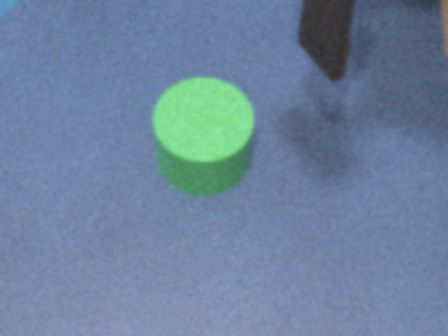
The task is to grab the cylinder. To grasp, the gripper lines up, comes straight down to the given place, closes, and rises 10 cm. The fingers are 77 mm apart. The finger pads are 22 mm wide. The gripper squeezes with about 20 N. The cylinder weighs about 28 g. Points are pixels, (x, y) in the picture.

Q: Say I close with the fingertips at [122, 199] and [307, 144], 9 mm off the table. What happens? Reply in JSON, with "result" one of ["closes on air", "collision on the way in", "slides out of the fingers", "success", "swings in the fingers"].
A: {"result": "success"}
